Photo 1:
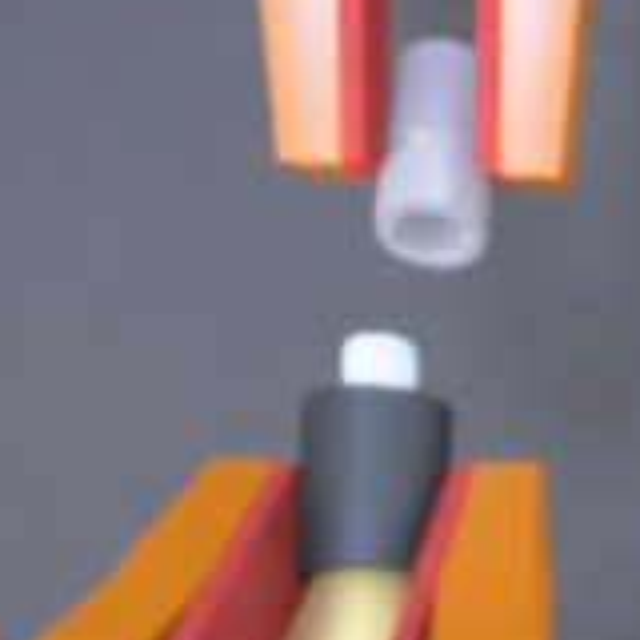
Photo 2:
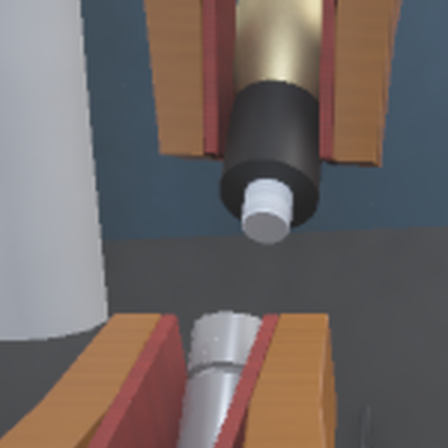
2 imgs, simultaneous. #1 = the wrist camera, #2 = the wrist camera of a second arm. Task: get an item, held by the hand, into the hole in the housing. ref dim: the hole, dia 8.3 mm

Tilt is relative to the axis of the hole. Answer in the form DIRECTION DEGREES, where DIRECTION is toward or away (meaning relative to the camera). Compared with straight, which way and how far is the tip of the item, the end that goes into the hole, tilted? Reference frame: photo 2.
toward 10

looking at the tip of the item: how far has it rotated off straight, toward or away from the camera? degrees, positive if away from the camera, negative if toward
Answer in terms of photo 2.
-10°

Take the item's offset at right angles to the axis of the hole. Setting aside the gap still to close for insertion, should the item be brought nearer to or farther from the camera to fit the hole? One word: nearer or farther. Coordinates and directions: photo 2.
farther

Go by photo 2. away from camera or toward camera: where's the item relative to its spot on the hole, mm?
toward camera, 3 mm

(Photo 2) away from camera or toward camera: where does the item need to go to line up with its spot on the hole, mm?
away from camera, 3 mm

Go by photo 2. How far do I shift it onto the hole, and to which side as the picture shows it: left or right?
3 mm to the left

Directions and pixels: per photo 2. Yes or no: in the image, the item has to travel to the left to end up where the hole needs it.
Yes

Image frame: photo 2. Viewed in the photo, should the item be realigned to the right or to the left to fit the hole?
Left
